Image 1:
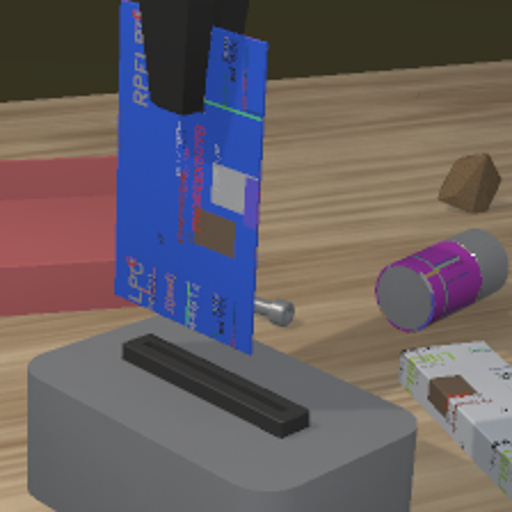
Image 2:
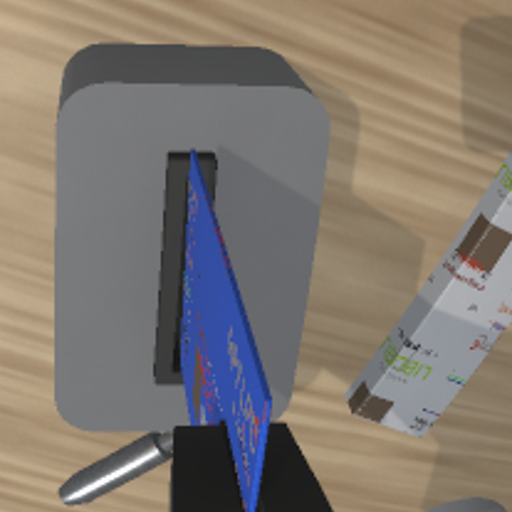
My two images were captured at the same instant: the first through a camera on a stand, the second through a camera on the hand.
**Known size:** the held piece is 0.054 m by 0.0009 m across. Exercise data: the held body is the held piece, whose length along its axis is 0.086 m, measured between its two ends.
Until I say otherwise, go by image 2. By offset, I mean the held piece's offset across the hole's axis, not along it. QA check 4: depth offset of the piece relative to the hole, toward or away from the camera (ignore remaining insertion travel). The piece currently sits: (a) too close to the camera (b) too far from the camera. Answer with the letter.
a

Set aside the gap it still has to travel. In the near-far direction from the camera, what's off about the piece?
It's too near the camera.

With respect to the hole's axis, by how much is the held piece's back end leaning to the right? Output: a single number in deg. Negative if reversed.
0
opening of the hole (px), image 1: (213, 375)
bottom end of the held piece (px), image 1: (181, 323)
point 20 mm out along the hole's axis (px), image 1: (216, 308)
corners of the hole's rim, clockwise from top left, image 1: (142, 343), (149, 340), (289, 408), (281, 412)
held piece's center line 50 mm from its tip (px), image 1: (187, 152)
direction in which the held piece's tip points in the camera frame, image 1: [-0.07, 0.93, 0.35]
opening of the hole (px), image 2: (184, 281)
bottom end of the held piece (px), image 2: (187, 260)
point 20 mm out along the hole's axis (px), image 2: (193, 325)
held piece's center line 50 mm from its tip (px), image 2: (216, 396)
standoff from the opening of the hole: 11.6 mm
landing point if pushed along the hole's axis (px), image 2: (182, 237)
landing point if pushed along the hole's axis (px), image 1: (179, 361)
